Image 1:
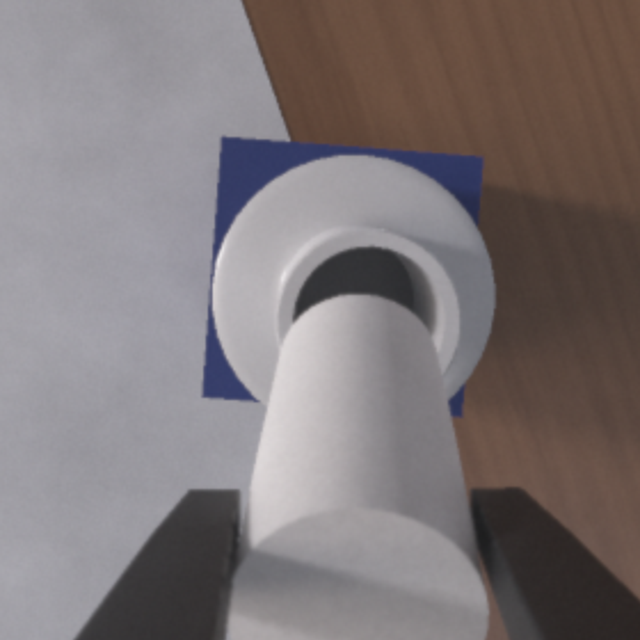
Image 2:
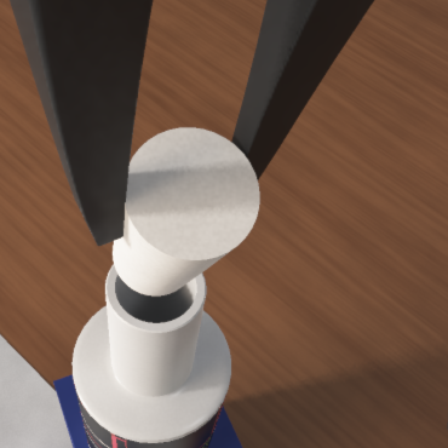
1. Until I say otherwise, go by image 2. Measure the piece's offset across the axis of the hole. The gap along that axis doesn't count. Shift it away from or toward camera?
Away
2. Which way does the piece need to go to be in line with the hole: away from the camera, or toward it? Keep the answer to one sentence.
It needs to go away from the camera.
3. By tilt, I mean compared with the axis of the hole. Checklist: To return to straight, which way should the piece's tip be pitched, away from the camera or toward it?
The tip should be pitched 20° toward the camera.
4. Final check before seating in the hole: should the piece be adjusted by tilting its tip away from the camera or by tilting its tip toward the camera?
It should be adjusted by tilting its tip 20° toward the camera.
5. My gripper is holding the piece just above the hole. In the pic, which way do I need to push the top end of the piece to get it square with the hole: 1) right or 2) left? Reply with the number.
2
